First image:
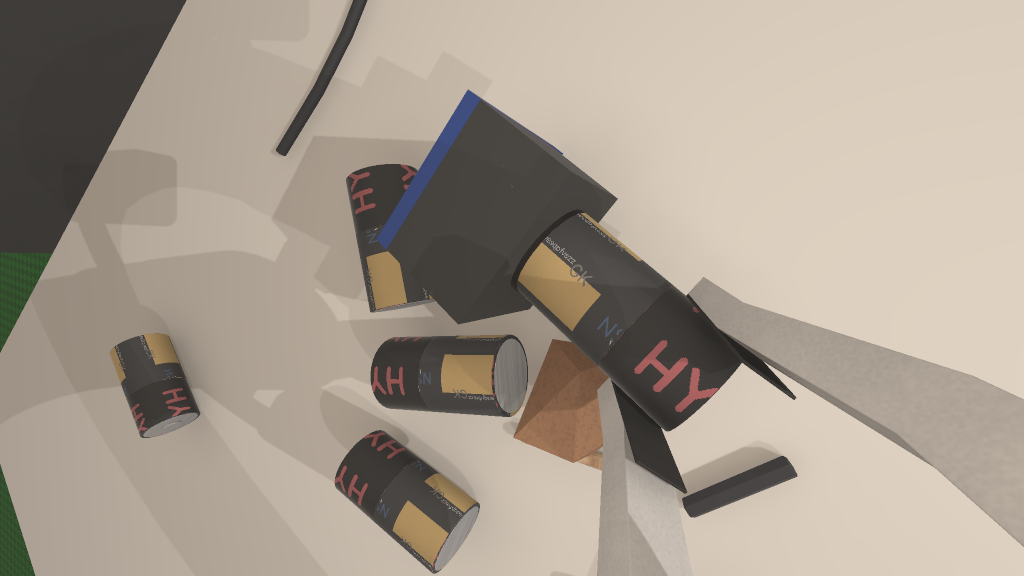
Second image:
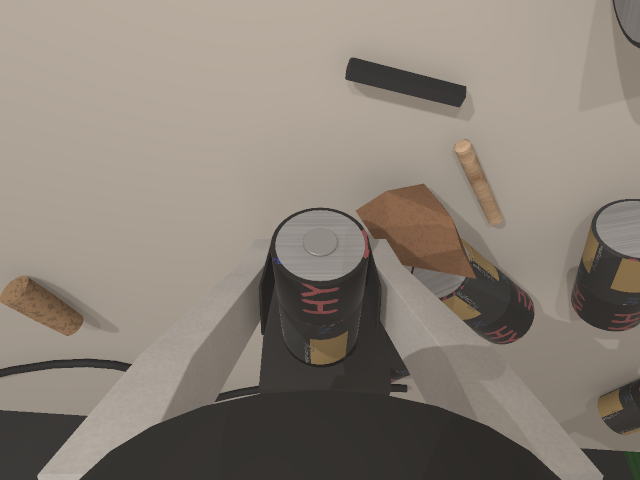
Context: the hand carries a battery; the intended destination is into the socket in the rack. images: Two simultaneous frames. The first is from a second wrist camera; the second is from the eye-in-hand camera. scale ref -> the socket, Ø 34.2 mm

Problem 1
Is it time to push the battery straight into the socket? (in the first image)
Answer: Yes. It's lined up and straight, so push it straight in.
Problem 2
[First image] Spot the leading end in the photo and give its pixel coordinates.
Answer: (552, 253)
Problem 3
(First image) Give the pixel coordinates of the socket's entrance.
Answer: (548, 251)
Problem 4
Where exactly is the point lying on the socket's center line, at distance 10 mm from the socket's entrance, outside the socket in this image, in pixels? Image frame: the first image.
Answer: (571, 271)
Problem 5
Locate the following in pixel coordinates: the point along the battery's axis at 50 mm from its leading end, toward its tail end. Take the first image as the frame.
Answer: (675, 362)
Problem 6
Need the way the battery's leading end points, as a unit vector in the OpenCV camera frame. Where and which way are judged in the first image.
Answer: [-0.69, -0.66, 0.31]
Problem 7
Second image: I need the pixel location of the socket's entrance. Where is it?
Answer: (321, 330)
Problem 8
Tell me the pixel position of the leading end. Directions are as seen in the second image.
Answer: (320, 329)
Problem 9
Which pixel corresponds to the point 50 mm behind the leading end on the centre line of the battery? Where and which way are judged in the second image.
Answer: (320, 262)
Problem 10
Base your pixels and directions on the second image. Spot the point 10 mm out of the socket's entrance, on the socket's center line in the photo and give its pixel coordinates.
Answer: (321, 319)
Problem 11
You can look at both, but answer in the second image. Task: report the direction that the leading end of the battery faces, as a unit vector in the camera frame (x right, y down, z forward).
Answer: [0.00, 0.62, 0.78]
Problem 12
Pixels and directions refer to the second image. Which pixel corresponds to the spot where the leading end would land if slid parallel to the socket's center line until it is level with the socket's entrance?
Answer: (320, 330)
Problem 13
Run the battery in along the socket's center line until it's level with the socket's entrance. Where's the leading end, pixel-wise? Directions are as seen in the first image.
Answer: (549, 250)
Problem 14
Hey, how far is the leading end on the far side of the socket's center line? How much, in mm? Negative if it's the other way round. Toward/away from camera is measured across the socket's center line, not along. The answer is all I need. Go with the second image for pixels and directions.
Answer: 0.0
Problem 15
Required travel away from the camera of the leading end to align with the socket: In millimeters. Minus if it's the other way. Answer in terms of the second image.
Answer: 0.0
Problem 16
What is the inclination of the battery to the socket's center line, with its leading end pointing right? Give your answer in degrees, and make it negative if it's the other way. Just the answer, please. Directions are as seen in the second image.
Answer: 0.0
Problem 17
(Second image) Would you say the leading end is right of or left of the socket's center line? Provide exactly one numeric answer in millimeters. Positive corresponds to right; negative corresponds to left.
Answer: -0.5
